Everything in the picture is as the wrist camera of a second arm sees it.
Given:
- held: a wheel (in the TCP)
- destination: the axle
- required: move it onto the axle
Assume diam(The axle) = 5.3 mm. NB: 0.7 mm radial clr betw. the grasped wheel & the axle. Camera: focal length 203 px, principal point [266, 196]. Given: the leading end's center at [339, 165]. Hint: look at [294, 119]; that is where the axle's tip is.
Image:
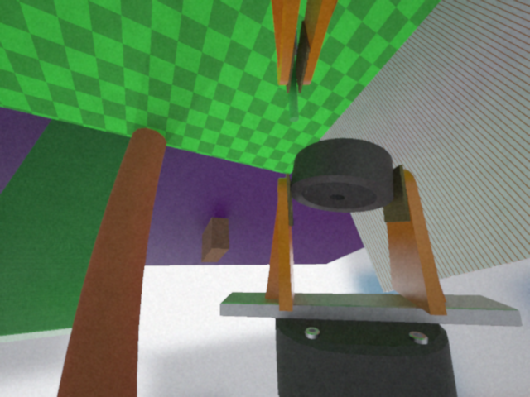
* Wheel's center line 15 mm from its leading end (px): [337, 193]
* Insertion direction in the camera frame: [-0.04, -0.99, 0.15]
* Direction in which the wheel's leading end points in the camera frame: [0.18, -0.93, 0.33]
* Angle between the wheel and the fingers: 17 deg
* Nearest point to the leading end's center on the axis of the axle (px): [297, 171]
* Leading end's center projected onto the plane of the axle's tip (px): [334, 109]
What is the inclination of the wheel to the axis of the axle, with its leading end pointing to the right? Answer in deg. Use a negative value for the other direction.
9
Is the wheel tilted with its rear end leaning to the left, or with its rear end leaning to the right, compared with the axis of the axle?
Left
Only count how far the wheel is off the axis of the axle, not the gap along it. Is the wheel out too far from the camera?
No
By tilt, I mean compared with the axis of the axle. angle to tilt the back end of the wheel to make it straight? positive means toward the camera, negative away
-14°
